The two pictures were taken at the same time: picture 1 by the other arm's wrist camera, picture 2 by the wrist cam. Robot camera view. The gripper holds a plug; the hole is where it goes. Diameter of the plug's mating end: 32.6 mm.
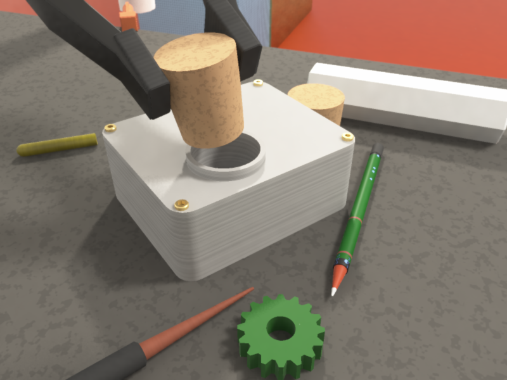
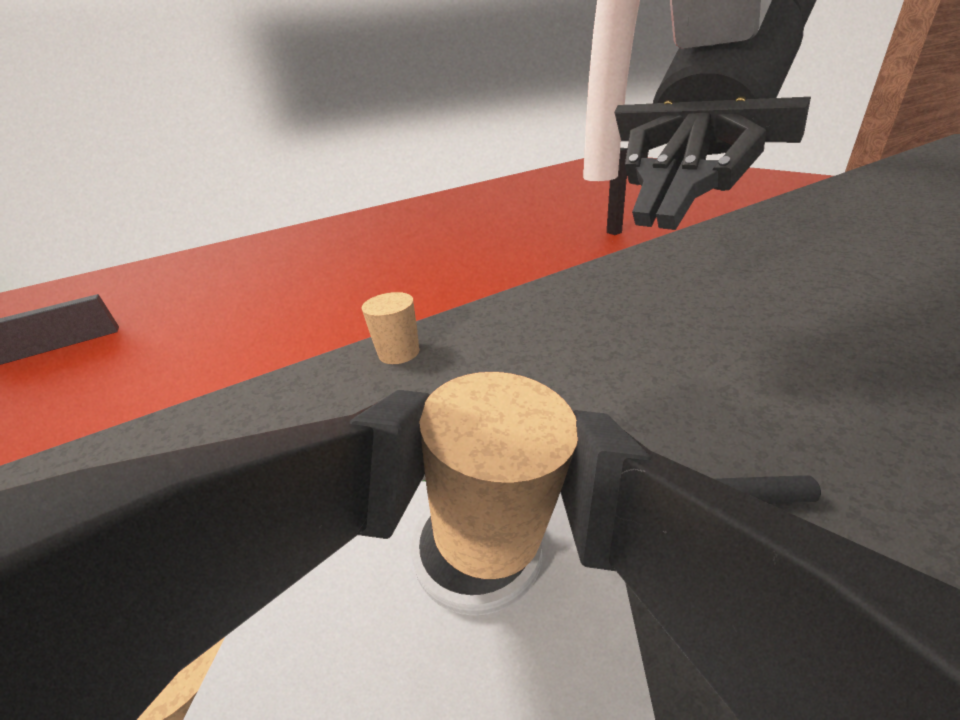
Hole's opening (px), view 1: (225, 148)
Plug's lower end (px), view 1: (213, 129)
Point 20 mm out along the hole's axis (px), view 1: (223, 111)
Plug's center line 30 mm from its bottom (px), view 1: (199, 71)
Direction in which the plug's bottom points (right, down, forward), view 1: [0.14, 0.74, 0.65]
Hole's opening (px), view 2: (475, 538)
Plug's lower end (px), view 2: (487, 525)
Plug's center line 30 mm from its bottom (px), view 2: (495, 449)
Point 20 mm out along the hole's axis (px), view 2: (468, 492)
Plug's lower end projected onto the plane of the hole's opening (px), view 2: (490, 548)
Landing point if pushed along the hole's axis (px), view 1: (214, 148)
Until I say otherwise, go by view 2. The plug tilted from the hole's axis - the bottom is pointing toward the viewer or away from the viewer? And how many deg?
Away, 3.0°
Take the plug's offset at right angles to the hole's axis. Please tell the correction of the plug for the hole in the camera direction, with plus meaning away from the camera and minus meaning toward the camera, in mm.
+4.1 mm
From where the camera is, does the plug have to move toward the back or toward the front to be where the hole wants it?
back
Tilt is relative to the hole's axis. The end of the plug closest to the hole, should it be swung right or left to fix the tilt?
It should be swung right.
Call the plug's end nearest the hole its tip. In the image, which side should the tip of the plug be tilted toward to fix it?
Right
